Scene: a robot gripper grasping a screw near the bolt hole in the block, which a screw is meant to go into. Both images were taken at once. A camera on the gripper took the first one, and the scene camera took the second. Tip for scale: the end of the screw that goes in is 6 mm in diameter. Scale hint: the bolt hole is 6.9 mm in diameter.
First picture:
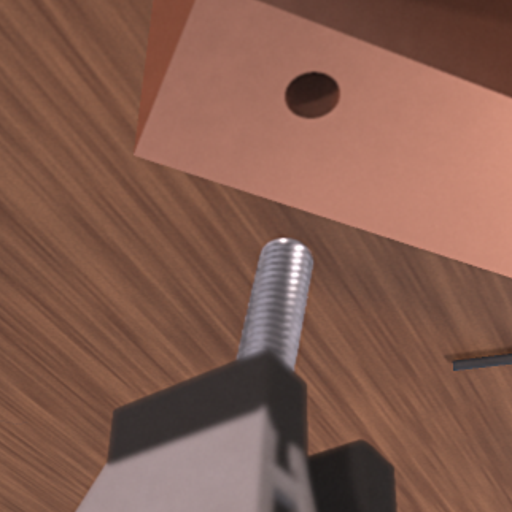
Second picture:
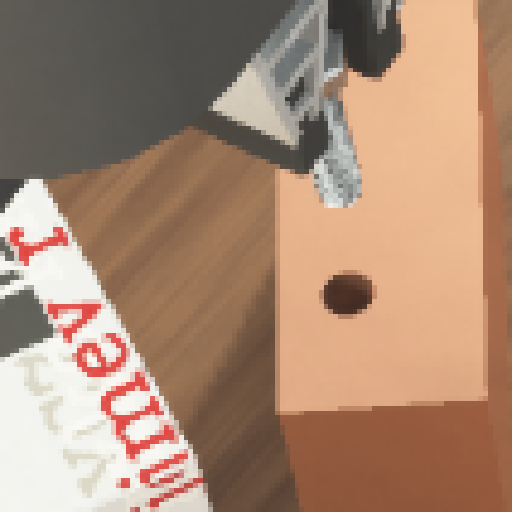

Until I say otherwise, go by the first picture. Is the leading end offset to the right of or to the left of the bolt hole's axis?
Left
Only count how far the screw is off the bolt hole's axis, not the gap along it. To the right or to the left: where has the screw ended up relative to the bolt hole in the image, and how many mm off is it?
To the left, 3.1 mm
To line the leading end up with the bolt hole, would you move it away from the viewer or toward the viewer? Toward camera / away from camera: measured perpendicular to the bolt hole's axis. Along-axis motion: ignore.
Toward
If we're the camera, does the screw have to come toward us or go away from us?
toward us
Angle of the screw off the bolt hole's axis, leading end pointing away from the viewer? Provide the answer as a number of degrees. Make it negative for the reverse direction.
4
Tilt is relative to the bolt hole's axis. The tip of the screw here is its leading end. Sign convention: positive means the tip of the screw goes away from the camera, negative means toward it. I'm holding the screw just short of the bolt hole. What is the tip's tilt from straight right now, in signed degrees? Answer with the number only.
4
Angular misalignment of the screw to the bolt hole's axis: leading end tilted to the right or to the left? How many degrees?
8° right
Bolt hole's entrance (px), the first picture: (312, 95)
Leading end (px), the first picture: (286, 257)
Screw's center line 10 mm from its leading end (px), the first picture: (273, 322)
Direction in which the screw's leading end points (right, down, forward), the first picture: [0.19, -0.80, 0.56]
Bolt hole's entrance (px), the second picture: (348, 294)
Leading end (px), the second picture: (340, 188)
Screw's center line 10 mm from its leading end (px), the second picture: (329, 150)
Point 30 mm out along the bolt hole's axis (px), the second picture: (319, 155)
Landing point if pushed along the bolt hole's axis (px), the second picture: (364, 308)
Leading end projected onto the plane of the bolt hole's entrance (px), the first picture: (287, 102)
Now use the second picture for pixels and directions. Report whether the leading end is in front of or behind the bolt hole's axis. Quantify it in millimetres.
2.7 mm in front
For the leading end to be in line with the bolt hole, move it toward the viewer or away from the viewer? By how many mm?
2.7 mm away
